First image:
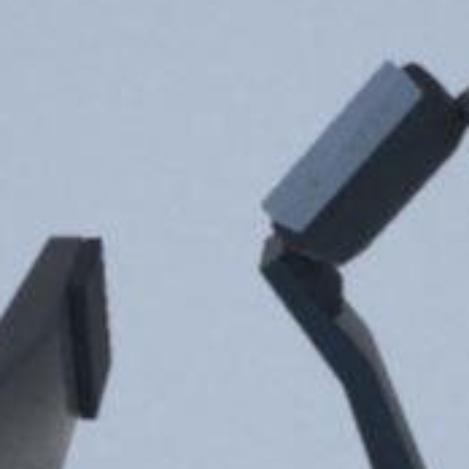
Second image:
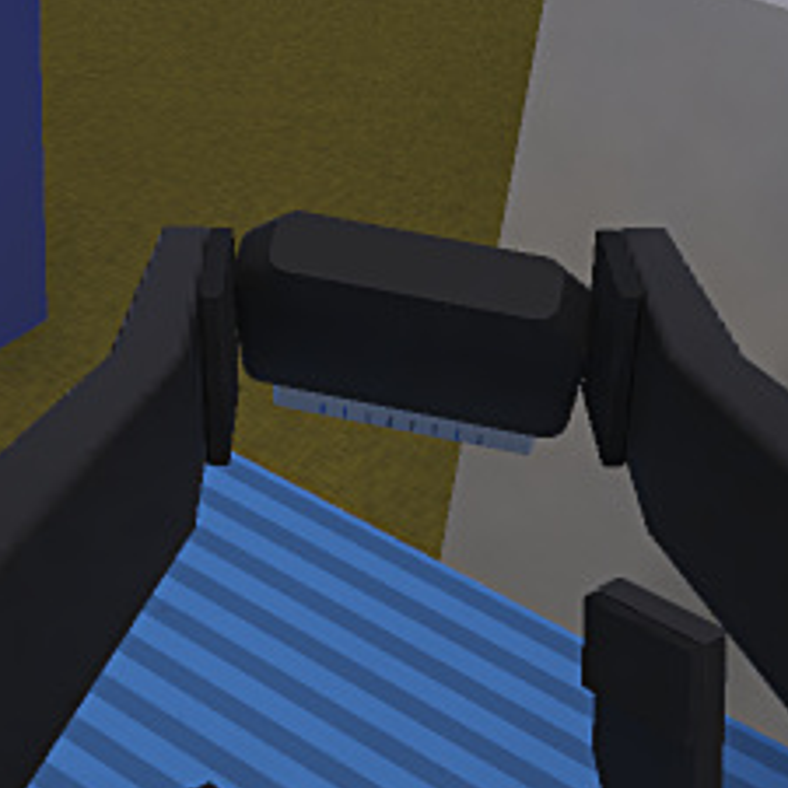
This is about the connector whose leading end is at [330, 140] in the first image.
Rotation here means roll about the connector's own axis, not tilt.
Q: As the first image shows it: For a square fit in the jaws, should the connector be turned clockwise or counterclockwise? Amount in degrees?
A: Clockwise, 12°

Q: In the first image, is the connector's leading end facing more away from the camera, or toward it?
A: Toward

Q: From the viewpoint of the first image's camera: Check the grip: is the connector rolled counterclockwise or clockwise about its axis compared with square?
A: Counterclockwise
